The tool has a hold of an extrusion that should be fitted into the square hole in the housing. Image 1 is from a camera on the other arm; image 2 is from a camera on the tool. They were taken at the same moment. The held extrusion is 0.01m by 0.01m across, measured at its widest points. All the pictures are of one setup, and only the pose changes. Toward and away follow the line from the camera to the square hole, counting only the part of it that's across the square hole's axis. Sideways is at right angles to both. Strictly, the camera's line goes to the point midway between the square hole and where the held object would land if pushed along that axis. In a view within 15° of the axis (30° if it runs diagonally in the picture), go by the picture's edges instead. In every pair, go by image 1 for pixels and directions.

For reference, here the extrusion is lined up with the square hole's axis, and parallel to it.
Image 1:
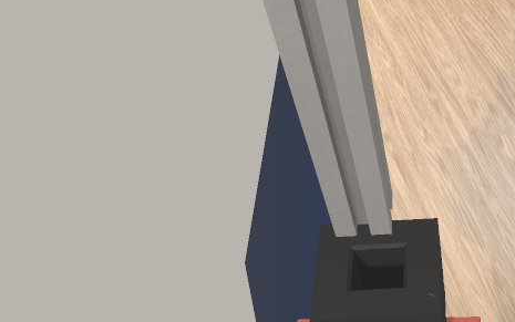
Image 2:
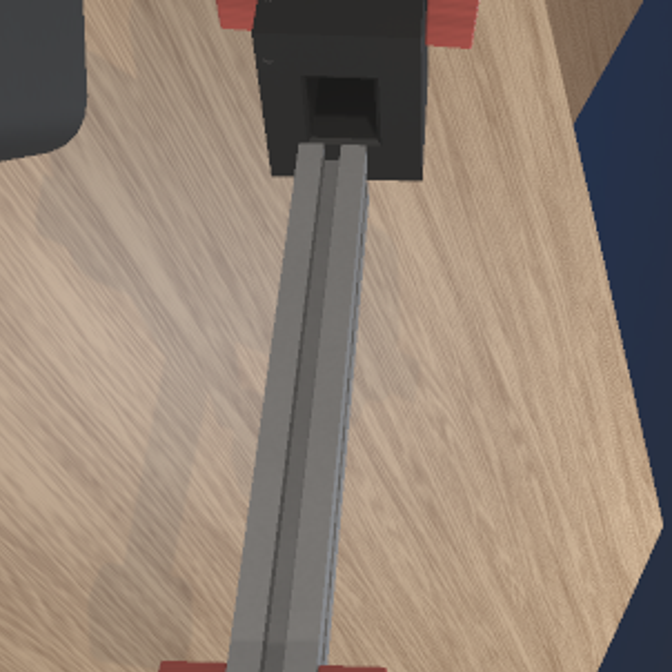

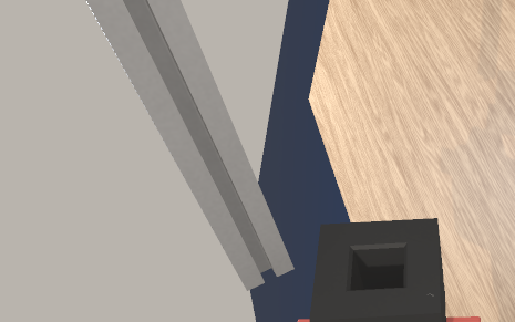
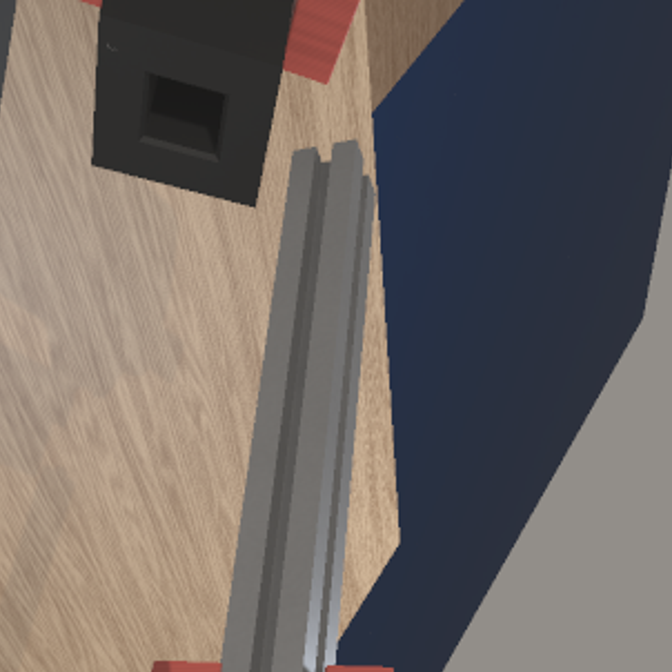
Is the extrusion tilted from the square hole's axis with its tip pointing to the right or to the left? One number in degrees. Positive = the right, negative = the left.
0.0

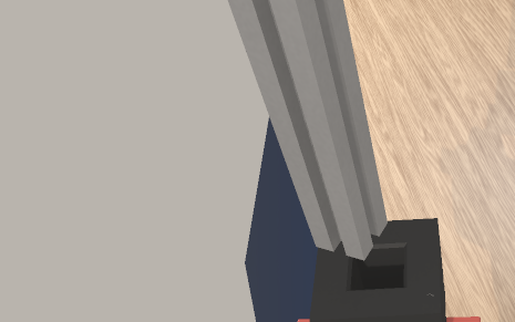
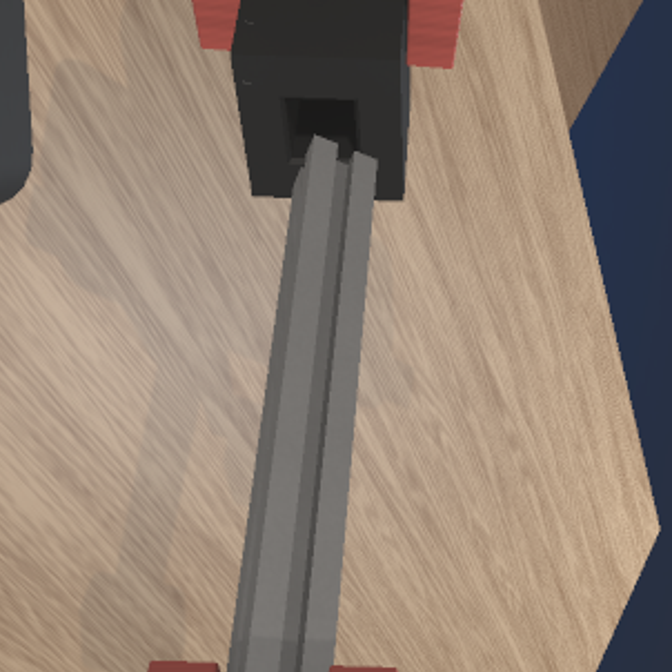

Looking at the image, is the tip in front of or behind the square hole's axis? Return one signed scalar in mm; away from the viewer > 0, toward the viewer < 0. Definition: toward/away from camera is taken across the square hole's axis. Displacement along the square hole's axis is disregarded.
-0.5

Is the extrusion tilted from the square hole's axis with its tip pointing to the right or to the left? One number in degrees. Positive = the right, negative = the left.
0.0

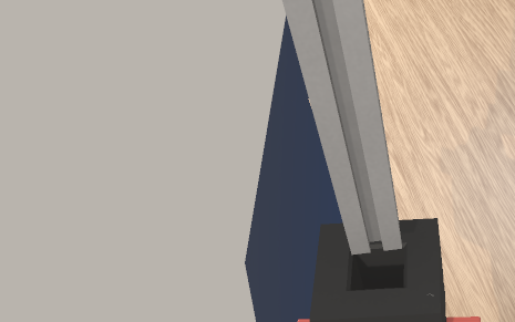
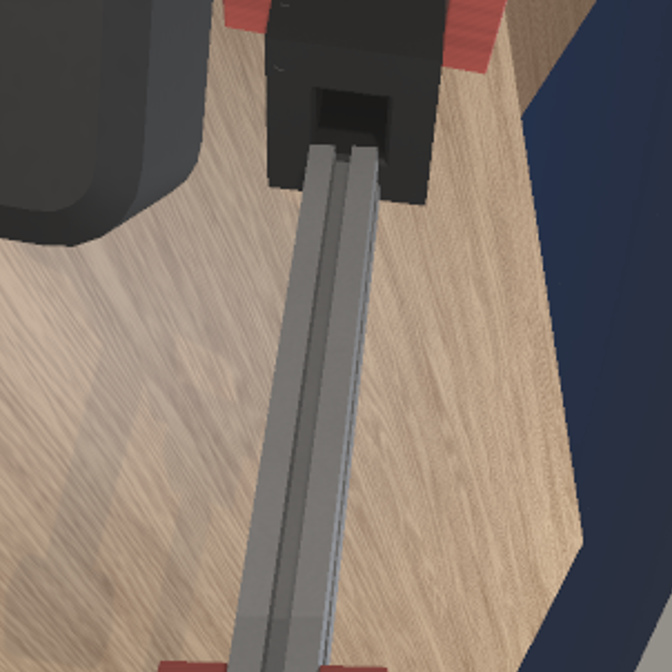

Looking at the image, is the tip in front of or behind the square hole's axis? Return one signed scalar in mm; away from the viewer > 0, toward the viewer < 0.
4.5

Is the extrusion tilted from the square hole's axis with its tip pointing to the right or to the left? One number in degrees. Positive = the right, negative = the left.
-0.5

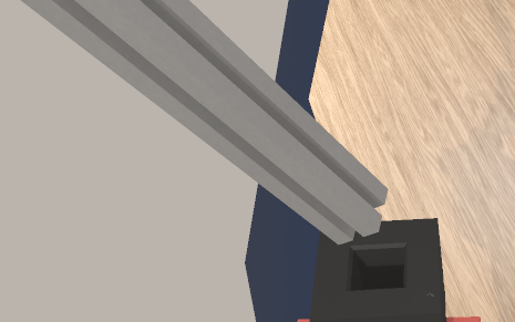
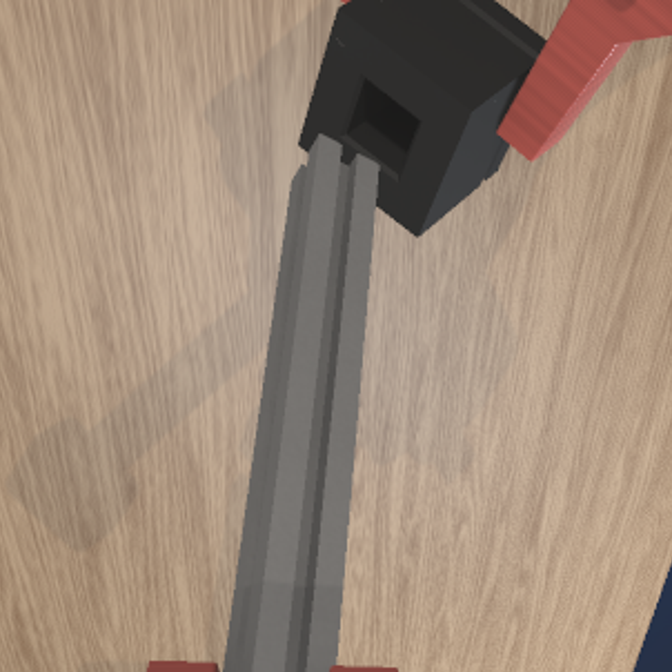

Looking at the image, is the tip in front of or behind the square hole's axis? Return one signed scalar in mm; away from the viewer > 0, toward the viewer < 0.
1.6

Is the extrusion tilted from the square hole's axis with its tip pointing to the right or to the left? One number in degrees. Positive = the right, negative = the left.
30.5
